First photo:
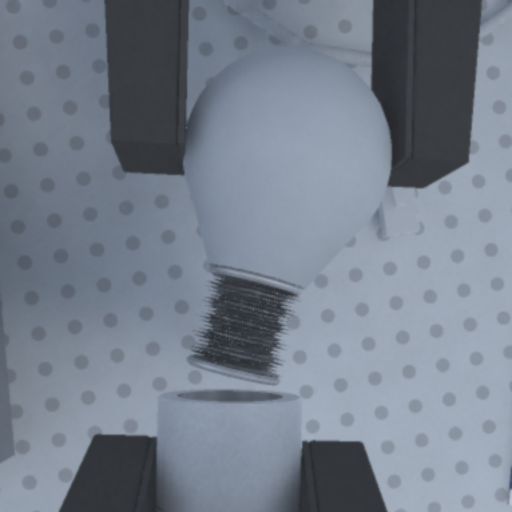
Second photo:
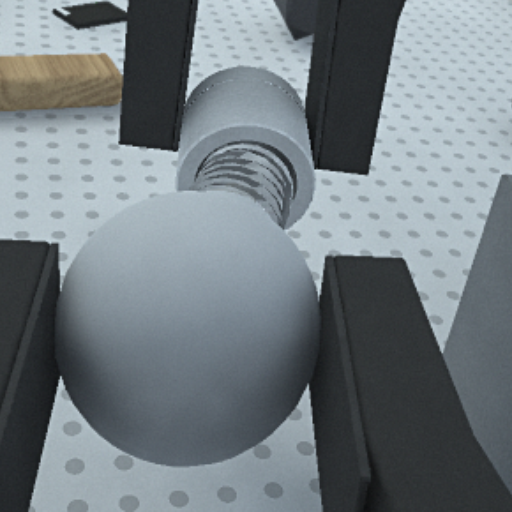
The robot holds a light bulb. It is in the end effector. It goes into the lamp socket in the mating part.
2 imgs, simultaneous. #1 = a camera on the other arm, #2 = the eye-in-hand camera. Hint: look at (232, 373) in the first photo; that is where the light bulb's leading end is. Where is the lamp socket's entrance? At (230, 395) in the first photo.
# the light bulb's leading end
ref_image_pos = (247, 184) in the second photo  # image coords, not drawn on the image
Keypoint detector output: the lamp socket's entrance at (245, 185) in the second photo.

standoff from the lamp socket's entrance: 4.0 mm
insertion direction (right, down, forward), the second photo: [-0.04, -0.44, 0.90]
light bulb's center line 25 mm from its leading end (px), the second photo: (212, 268)
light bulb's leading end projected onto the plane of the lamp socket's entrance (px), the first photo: (232, 397)
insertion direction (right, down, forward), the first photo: [-0.02, 1.00, -0.01]
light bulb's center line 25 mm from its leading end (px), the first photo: (268, 231)

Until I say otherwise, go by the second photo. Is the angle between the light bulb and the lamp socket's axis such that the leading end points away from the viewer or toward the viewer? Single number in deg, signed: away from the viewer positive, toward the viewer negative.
3

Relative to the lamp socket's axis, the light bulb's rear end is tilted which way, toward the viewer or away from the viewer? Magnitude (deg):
3 degrees toward
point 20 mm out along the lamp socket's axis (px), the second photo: (248, 253)

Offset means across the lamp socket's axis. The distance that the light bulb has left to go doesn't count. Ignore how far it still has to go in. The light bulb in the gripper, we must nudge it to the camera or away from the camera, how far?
Away from the camera, 2.7 mm.

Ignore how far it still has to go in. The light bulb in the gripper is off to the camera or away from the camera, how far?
To the camera, 2.7 mm.
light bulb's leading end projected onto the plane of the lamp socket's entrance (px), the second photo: (246, 172)
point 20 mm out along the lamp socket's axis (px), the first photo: (233, 280)
